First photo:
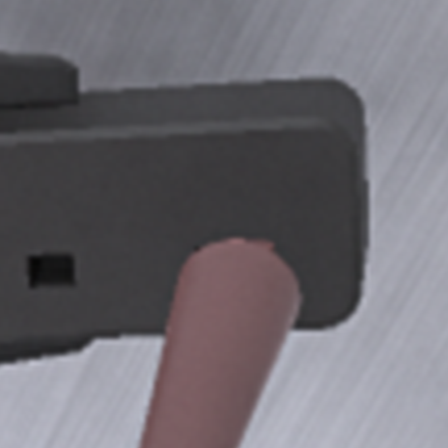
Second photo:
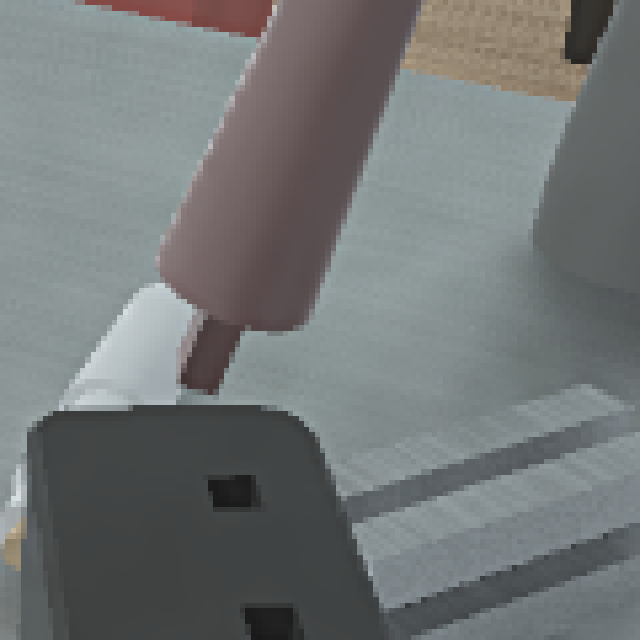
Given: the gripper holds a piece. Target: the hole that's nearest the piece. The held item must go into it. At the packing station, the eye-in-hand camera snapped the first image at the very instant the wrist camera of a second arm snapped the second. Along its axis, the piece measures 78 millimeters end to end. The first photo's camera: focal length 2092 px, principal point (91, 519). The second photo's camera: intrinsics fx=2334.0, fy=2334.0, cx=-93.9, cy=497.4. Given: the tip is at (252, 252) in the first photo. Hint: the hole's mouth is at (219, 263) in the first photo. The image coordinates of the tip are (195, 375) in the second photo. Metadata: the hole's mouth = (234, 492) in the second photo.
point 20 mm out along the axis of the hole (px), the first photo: (199, 315)
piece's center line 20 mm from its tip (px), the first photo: (216, 361)
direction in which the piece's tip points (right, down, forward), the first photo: [0.23, -0.60, 0.77]
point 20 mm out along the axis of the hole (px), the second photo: (255, 237)
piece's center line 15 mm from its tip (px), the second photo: (270, 198)
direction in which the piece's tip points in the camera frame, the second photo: [-0.27, 0.79, 0.55]
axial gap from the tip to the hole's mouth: 7.4 mm
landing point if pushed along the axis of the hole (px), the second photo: (189, 465)
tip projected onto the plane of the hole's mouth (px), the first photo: (258, 235)
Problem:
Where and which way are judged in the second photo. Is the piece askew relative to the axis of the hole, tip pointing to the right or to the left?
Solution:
left
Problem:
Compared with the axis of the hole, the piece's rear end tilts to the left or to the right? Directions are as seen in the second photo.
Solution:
right
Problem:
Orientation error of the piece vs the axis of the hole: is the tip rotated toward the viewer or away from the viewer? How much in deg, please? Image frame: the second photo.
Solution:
3.5° away
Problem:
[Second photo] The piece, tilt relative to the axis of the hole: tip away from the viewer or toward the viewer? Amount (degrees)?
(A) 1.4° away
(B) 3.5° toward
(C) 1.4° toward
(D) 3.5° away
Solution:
D
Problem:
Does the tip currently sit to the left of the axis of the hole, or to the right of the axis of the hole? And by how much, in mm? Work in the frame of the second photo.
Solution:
3.4 mm left
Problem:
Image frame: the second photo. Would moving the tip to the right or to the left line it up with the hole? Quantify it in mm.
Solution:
3.4 mm right
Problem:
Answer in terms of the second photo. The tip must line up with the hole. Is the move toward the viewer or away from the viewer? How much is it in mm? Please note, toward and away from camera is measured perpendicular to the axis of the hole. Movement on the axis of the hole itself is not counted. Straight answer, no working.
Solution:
3.7 mm toward
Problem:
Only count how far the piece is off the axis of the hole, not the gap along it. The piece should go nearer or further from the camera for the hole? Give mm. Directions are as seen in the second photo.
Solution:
Nearer, 3.7 mm.
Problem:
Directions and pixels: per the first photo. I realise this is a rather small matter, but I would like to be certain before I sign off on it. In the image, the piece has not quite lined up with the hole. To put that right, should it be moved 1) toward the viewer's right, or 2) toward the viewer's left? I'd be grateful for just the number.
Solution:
2
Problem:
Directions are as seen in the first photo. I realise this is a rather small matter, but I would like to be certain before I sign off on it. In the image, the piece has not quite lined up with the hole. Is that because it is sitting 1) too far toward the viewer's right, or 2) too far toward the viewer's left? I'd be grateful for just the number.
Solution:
1
